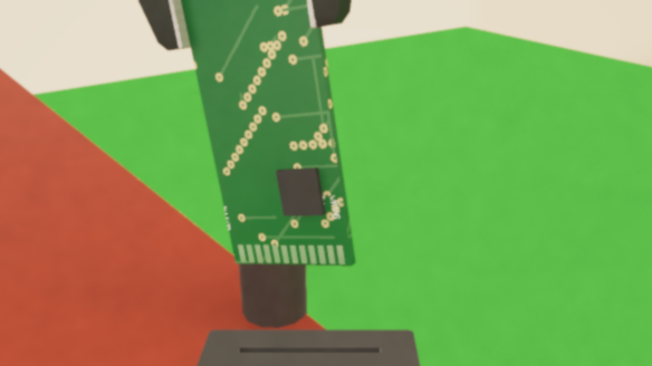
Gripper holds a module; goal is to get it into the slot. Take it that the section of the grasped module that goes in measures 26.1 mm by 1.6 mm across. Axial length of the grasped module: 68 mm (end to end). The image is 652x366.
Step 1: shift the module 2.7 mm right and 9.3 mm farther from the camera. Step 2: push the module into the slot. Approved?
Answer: Not yet. That move goes the wrong way. Swing the module's back end 8.0 deg right and 4.4 deg closer to the camera, pivoting on its tip. Twist it 26.3 deg counterclockwise, as seen from its back end. Move the module 2.7 mm right and 9.3 mm closer to the camera. Then push it straight in.
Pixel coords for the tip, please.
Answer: (293, 263)
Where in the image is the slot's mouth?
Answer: (309, 349)
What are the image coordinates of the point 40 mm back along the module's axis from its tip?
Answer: (254, 44)
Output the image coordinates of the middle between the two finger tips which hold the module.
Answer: (250, 38)
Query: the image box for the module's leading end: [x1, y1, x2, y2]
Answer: [235, 261, 356, 266]
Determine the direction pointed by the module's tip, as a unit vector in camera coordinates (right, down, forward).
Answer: [0.14, 0.92, 0.36]
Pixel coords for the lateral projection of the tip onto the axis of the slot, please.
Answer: (308, 282)
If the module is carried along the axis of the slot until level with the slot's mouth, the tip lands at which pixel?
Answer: (295, 327)
